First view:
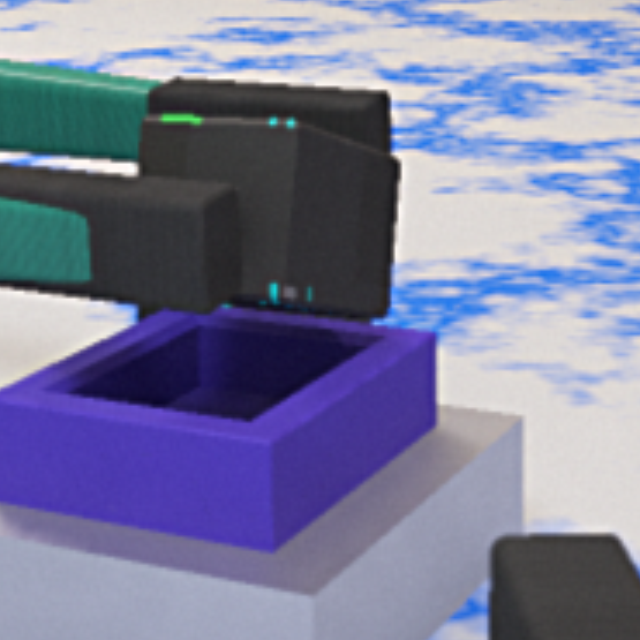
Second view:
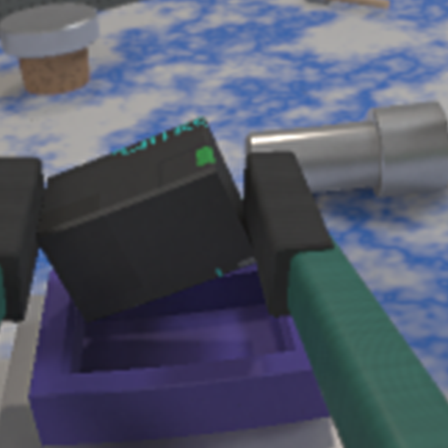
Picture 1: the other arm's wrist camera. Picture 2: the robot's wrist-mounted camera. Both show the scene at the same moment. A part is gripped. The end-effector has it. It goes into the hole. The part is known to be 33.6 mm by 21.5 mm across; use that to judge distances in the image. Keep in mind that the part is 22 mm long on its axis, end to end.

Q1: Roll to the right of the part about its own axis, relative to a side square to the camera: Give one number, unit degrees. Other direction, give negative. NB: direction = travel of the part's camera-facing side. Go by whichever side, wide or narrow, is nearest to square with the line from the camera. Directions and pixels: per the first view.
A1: -25.5
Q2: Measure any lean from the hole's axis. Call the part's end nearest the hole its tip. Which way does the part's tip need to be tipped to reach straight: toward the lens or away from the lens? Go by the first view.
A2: Away from the lens, by 16.1°.
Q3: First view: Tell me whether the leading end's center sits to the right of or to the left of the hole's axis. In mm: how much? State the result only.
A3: right, 5 mm
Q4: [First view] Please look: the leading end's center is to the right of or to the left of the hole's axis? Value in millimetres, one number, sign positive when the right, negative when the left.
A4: 5
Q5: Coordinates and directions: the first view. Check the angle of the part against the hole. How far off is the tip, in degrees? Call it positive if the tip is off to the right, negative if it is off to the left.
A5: -6.3°
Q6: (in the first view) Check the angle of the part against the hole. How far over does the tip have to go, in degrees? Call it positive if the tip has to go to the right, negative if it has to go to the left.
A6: +6.3°
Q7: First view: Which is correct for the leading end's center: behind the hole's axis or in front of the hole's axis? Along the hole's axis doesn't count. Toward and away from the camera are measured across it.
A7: in front
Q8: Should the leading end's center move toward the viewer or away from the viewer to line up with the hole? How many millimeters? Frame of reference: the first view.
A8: away, 3 mm
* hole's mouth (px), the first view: (219, 362)
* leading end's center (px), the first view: (261, 306)
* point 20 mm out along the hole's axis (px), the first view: (217, 211)
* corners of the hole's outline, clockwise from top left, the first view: (53, 388), (198, 316), (373, 337), (245, 417)
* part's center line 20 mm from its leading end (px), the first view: (275, 150)
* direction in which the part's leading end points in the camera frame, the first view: [-0.10, 0.99, -0.14]
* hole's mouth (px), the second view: (174, 315)
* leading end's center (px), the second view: (169, 262)
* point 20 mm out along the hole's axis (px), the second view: (163, 228)
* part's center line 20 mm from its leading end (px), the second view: (126, 181)
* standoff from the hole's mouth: 8 mm
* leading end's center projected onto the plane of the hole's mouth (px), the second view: (174, 296)
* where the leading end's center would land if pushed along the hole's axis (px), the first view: (262, 368)
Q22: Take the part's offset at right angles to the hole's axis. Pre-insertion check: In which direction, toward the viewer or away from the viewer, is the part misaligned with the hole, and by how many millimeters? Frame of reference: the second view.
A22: Away from the viewer, 6 mm
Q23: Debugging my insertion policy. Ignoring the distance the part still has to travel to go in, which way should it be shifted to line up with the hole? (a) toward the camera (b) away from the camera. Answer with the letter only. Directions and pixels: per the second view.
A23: a
